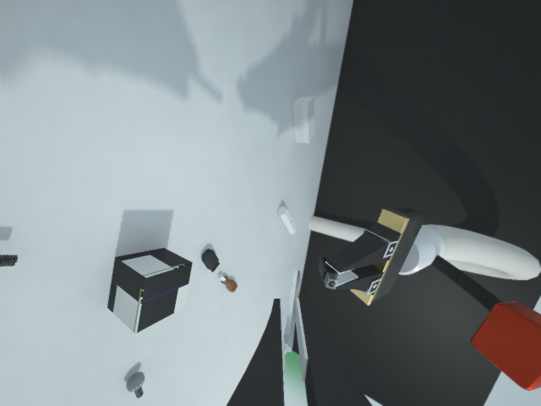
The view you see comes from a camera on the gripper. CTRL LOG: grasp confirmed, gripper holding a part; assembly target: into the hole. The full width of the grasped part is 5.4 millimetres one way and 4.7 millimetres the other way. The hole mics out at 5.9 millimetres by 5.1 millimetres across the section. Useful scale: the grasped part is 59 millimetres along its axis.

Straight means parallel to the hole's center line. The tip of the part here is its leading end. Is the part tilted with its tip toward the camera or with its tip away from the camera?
It's tilted 3° with its tip away from the camera.
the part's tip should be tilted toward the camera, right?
yes
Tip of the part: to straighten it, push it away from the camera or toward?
Toward
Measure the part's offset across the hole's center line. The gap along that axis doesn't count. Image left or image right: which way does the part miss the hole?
Image left
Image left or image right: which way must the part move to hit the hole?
Image right
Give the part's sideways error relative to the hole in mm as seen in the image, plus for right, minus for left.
-24.0 mm
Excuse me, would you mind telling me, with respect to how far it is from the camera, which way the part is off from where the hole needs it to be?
Too near the camera
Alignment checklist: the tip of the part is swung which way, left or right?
right
